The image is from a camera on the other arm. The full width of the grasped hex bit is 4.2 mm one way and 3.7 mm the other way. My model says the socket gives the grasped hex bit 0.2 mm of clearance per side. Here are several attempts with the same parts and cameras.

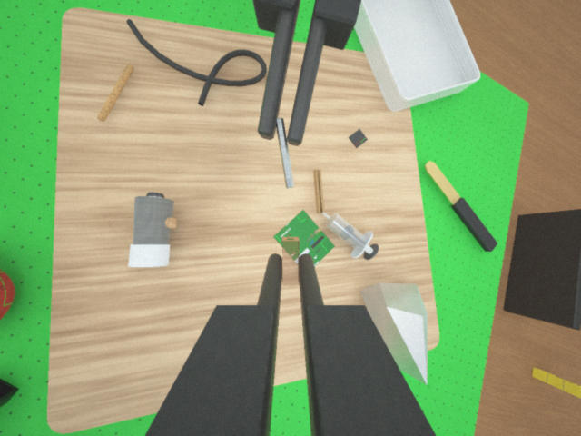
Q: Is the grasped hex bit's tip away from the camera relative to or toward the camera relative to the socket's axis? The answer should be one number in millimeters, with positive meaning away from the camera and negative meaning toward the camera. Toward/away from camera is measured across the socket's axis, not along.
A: 2.0
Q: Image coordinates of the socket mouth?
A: (290, 238)

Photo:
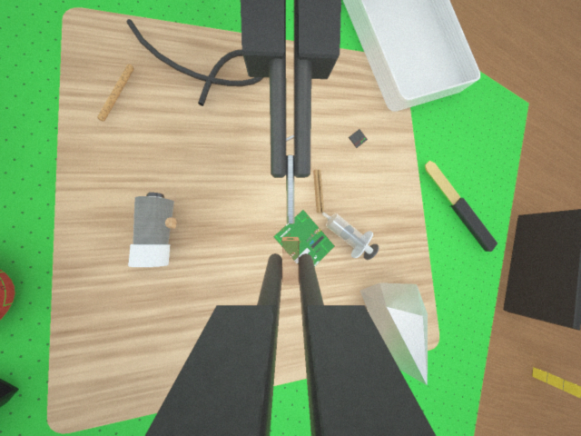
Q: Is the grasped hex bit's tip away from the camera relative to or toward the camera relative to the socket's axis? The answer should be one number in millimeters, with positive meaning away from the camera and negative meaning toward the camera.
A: -0.2
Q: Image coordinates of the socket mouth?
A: (290, 238)

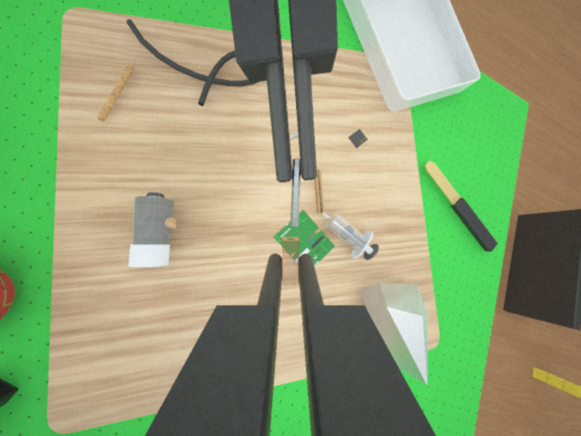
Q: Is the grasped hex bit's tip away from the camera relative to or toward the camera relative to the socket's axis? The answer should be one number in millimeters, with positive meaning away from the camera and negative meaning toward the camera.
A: 0.1
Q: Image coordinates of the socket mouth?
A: (290, 238)

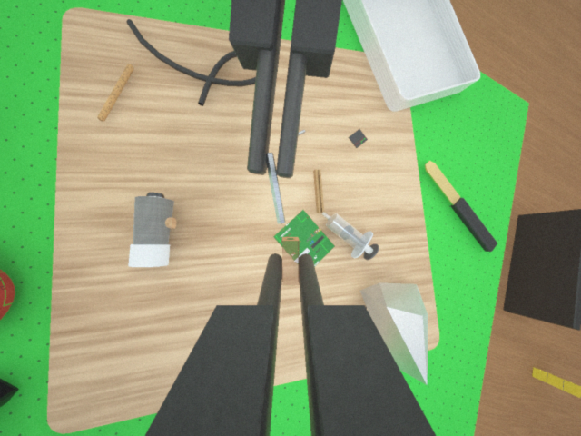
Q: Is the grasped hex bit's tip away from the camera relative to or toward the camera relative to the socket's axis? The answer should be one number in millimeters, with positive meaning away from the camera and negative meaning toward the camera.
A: -4.9
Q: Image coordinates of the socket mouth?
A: (290, 238)

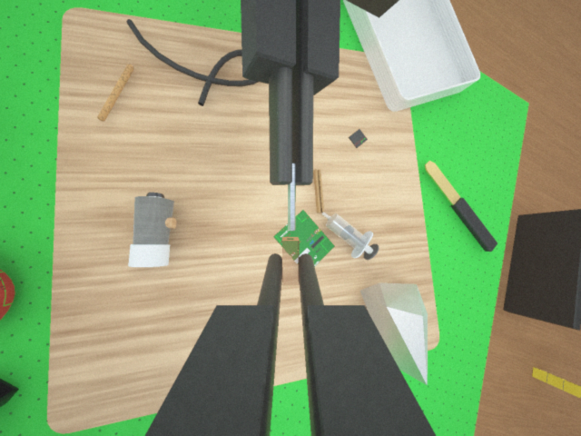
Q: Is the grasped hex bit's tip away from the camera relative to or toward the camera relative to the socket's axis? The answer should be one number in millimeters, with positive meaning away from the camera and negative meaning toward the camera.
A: 0.9
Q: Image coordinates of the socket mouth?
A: (290, 238)

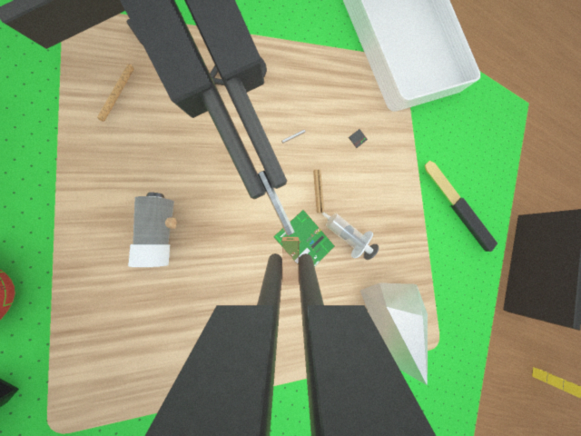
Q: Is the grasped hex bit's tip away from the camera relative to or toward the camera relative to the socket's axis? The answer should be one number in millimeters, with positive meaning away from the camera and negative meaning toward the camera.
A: -3.5
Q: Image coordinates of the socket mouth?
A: (290, 238)

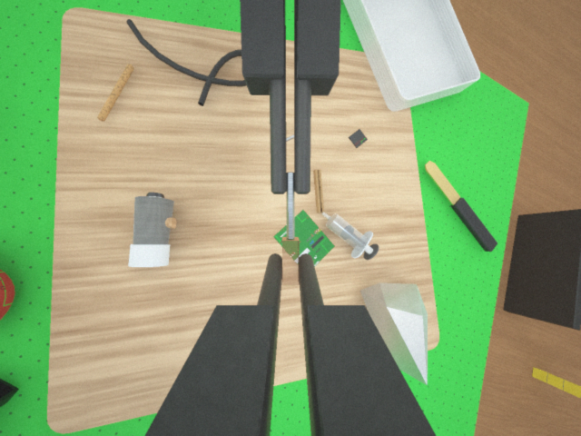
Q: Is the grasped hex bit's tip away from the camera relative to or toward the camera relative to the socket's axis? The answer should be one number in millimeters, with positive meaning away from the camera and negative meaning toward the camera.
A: 0.0
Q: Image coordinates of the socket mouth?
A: (290, 238)

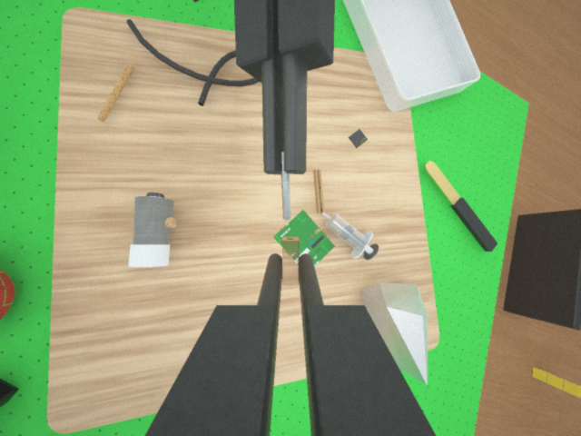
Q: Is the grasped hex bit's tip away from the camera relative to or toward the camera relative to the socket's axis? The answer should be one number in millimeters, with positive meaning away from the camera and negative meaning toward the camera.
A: 2.3
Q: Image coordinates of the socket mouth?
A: (290, 238)
